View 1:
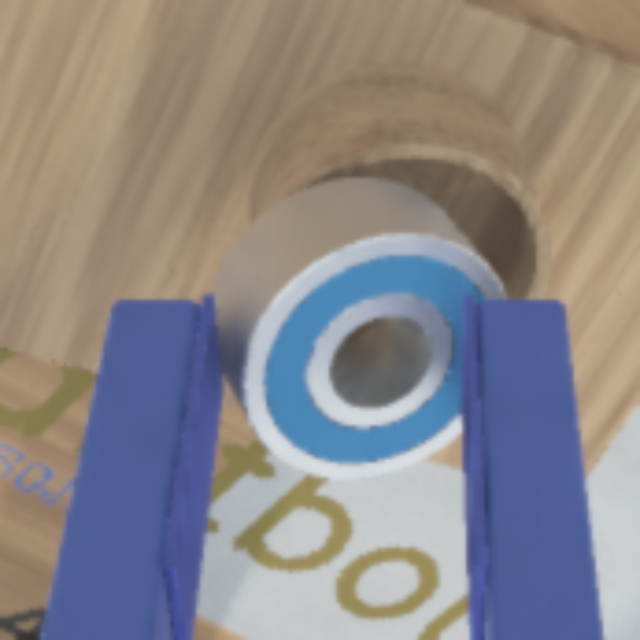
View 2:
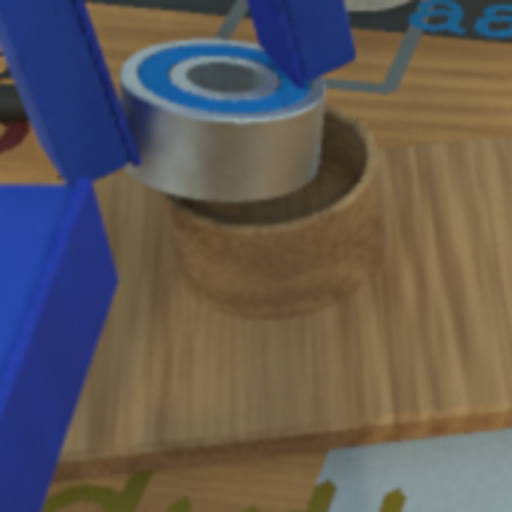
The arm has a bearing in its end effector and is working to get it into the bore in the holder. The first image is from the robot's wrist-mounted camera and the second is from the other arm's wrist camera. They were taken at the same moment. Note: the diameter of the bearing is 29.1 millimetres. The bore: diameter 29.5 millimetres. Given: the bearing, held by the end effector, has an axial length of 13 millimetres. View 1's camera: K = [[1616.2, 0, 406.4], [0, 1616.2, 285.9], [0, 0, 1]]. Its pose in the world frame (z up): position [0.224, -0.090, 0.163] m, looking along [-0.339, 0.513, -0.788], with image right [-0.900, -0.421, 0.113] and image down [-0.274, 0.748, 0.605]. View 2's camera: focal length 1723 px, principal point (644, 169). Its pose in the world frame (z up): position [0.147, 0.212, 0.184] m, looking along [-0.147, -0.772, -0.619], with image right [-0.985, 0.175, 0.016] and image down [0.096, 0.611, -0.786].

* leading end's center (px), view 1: (339, 300)
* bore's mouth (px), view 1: (404, 273)
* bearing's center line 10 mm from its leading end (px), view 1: (372, 348)
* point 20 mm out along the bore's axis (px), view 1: (427, 394)
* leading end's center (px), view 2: (219, 156)
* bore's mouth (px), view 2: (269, 161)
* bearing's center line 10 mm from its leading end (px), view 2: (223, 94)
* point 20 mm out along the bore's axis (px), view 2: (252, 51)
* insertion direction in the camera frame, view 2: [-0.02, 0.79, 0.62]
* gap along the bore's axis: 4.1 mm
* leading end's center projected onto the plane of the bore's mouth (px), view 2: (223, 177)
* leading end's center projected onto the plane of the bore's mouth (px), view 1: (336, 277)

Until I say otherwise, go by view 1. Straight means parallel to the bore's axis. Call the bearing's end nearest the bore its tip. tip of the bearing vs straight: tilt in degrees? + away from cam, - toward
+4°

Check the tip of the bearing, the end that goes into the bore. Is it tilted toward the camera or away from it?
Away from it

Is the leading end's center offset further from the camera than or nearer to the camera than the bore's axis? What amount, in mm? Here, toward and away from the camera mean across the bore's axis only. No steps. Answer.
nearer, 1.0 mm

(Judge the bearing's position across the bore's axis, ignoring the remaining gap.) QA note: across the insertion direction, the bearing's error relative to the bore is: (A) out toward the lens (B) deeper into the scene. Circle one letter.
A

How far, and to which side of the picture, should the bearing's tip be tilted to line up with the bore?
15° to the right

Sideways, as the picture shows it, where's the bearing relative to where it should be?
Too far left

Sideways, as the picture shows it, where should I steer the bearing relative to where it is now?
Further right

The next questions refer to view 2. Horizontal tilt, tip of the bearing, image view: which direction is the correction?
Right

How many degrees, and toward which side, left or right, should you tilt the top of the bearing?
12 degrees, left
